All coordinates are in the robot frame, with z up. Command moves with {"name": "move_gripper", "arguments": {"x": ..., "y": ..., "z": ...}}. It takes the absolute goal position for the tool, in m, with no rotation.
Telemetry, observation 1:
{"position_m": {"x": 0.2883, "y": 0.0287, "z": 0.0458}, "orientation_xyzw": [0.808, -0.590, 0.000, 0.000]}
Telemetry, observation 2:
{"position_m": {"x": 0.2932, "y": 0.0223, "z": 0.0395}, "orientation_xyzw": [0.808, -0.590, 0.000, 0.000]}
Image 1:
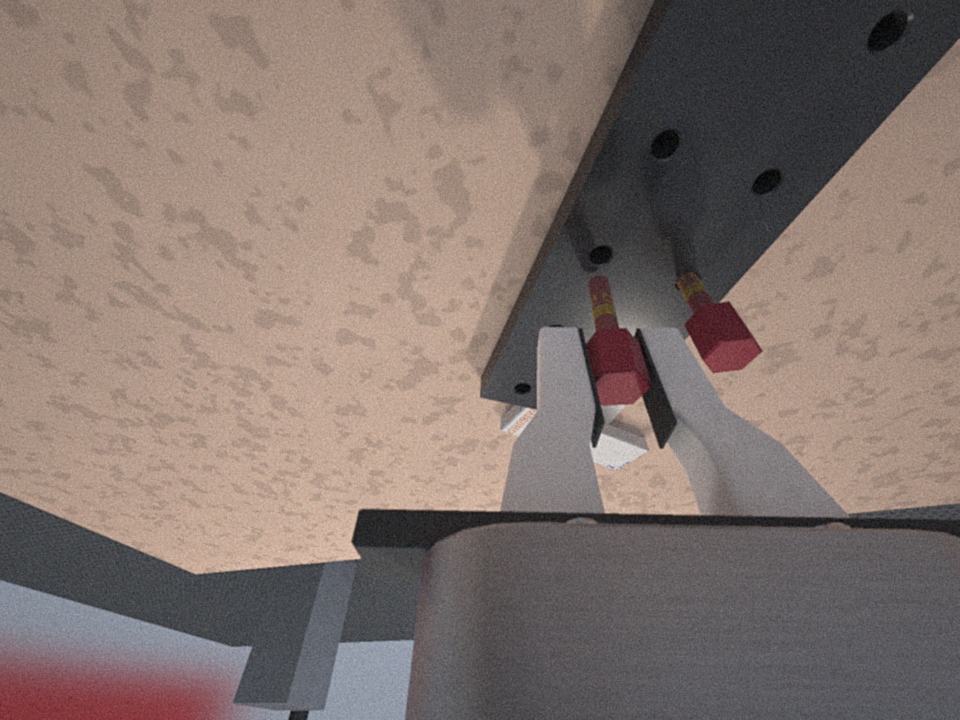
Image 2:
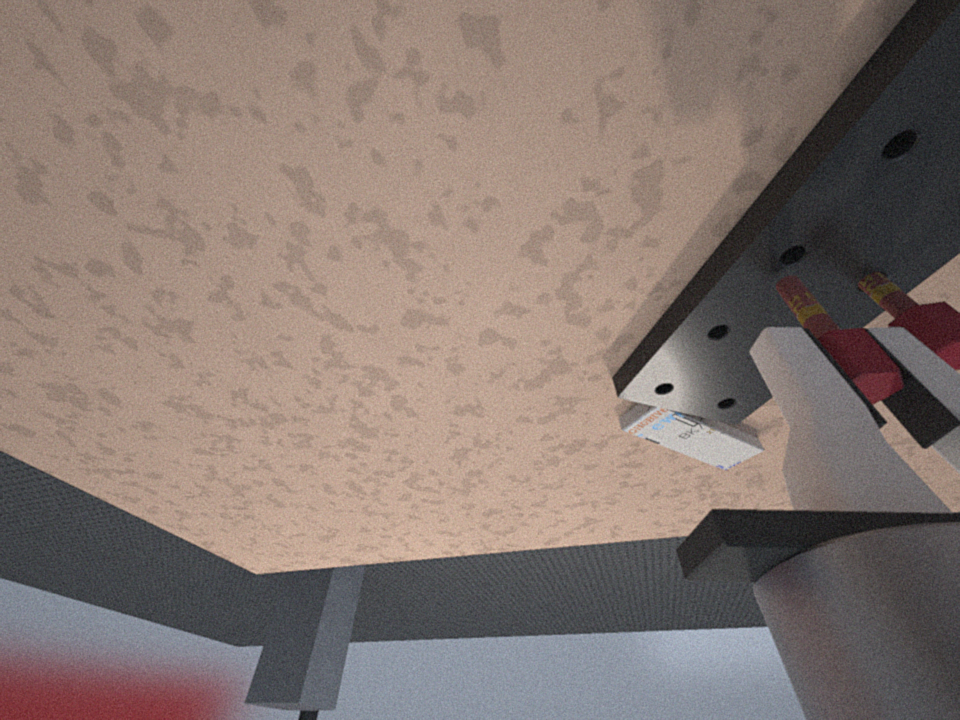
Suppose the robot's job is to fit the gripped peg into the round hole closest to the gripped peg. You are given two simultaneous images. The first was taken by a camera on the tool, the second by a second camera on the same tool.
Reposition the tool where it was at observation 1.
{"name": "move_gripper", "arguments": {"x": 0.2883, "y": 0.0287, "z": 0.0458}}
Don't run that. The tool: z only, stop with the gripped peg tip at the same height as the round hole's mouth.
{"name": "move_gripper", "arguments": {"x": 0.2932, "y": 0.0223, "z": 0.0356}}
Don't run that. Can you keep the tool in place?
{"name": "move_gripper", "arguments": {"x": 0.2932, "y": 0.0223, "z": 0.0395}}
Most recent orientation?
[0.808, -0.590, 0.000, 0.000]
